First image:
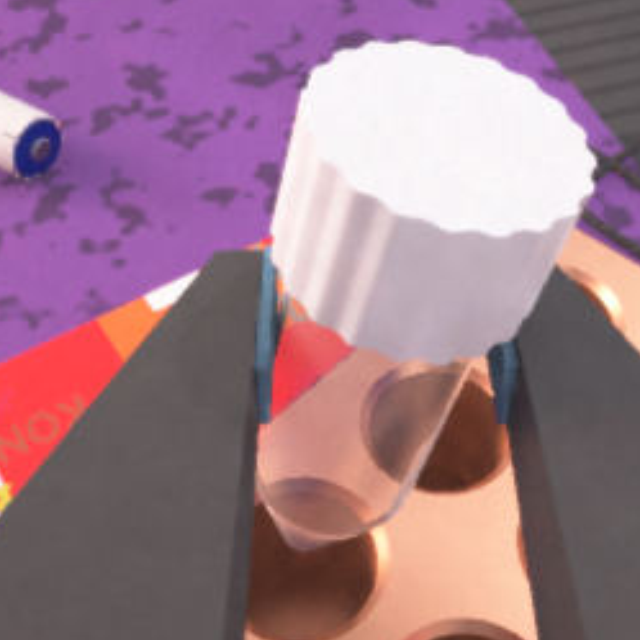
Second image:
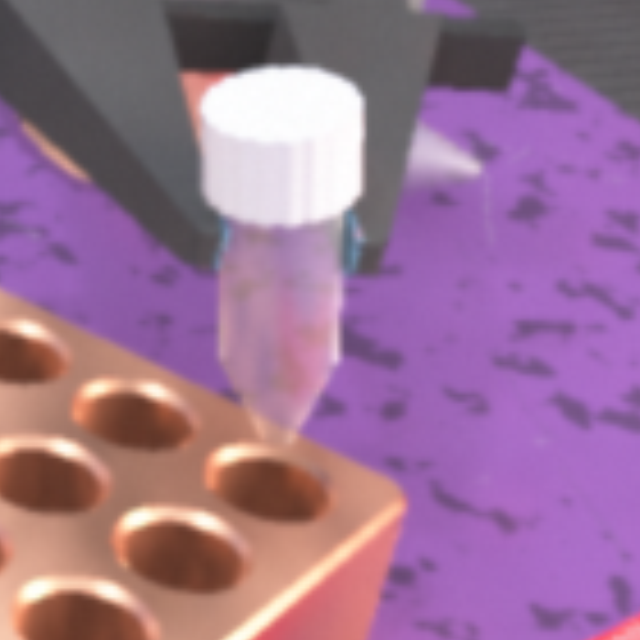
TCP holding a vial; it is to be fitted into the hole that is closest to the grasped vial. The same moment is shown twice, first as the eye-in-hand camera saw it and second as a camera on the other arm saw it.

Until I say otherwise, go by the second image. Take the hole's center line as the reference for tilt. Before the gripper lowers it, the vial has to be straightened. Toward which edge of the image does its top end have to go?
Right

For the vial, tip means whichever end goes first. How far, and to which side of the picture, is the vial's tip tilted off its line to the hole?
11° to the right

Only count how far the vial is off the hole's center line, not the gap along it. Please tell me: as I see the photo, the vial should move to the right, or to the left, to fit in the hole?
To the right

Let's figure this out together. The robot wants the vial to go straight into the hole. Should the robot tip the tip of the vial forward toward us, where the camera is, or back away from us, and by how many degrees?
Forward toward us, 6 degrees.

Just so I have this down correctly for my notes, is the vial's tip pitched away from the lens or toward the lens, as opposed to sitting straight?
Away

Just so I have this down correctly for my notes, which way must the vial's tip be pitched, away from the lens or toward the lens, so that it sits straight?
Toward

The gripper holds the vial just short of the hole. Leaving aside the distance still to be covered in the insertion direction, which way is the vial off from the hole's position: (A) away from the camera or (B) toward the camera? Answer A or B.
A

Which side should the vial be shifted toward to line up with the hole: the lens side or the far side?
the lens side
